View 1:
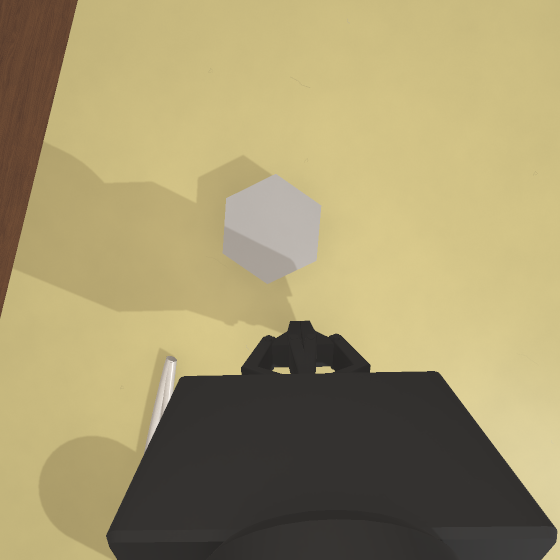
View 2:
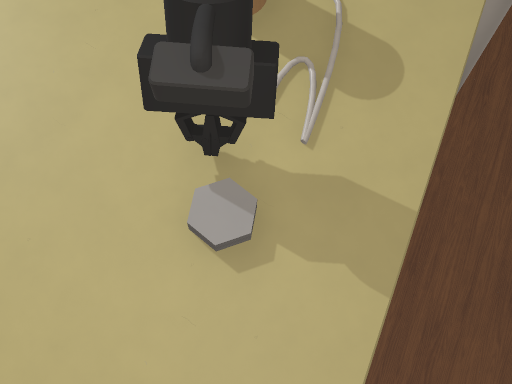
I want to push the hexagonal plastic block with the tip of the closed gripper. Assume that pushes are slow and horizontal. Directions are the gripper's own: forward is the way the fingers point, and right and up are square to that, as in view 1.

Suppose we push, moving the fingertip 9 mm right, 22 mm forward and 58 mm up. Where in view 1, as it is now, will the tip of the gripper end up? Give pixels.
[311, 240]

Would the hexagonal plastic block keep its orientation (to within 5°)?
No.
